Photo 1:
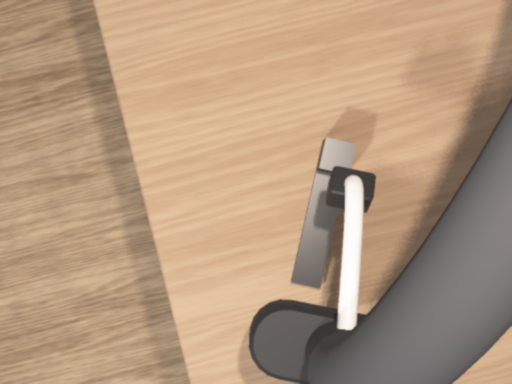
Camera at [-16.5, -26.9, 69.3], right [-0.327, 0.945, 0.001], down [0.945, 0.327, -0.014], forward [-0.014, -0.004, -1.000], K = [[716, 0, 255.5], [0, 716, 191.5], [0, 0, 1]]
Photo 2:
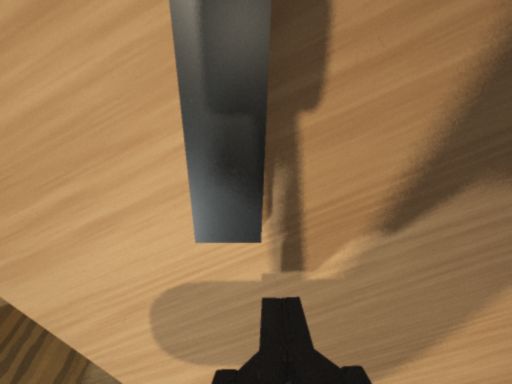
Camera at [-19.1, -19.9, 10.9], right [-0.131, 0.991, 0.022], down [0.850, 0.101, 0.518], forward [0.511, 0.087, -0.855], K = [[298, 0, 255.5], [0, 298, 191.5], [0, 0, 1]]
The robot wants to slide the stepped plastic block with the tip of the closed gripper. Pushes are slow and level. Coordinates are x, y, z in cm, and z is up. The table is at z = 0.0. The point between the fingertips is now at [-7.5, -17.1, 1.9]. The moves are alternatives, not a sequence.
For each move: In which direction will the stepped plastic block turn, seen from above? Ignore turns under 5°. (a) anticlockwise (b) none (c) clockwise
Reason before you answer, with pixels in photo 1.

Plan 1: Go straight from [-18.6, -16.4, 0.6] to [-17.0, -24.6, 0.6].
Center of mass: [326, 193]
Path: [365, 217] to [279, 205]
Looking along the push, its line passes 1.7 cm left of the center of mass.
Pushing on the left turns it clockwise.
Answer: c

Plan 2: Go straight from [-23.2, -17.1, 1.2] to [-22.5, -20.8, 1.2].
Center of mass: [326, 193]
Path: [375, 169] to [336, 163]
Looking along the push, its line passes 3.1 cm right of the center of mass.
Pushing on the right turns it counterclockwise.
Answer: a
